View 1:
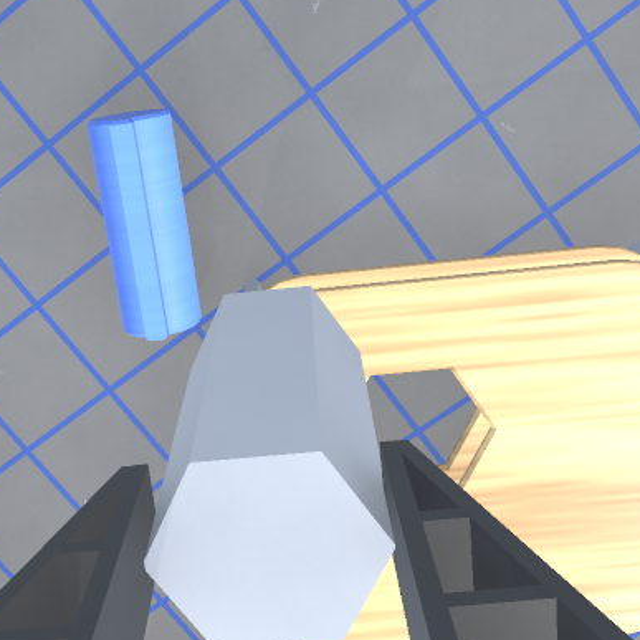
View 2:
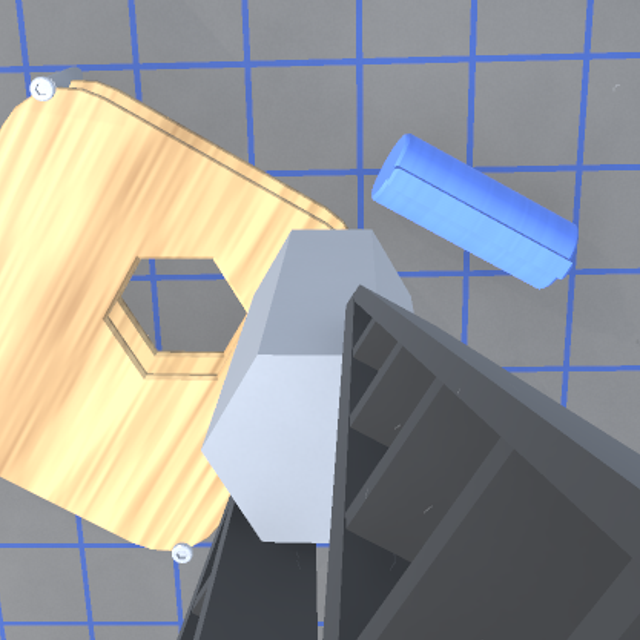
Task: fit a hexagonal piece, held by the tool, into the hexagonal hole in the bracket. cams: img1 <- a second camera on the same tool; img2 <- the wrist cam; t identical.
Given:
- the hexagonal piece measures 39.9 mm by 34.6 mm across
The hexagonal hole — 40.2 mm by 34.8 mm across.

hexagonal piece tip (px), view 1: (275, 359)
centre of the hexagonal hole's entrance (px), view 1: (414, 436)
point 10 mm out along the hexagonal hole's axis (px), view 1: (419, 452)
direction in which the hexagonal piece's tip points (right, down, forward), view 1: [0.05, -0.34, 0.94]
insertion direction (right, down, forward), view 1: [0.03, -0.31, 0.95]
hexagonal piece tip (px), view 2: (331, 295)
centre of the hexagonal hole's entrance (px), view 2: (178, 319)
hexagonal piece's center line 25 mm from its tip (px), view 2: (329, 328)
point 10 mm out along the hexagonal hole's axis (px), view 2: (172, 333)
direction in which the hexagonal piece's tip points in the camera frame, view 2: [0.05, -0.28, 0.96]
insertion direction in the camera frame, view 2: [0.03, -0.31, 0.95]
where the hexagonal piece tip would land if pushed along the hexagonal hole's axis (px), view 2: (332, 274)
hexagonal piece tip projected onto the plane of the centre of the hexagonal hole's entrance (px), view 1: (275, 337)

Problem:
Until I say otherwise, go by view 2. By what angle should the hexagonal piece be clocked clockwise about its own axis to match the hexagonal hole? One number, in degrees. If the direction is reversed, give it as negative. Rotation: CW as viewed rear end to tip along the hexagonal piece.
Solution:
1

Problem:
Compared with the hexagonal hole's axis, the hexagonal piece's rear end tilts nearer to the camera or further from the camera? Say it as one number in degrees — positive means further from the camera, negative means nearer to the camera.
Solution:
-1

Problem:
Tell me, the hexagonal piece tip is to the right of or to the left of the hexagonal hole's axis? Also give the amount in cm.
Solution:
3.80 cm right

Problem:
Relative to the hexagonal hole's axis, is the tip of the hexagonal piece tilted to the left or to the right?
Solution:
right

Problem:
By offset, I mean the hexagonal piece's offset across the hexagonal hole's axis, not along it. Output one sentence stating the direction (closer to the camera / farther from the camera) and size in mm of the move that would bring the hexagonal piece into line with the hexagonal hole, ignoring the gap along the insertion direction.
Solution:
Move it 23.6 mm farther from the camera.
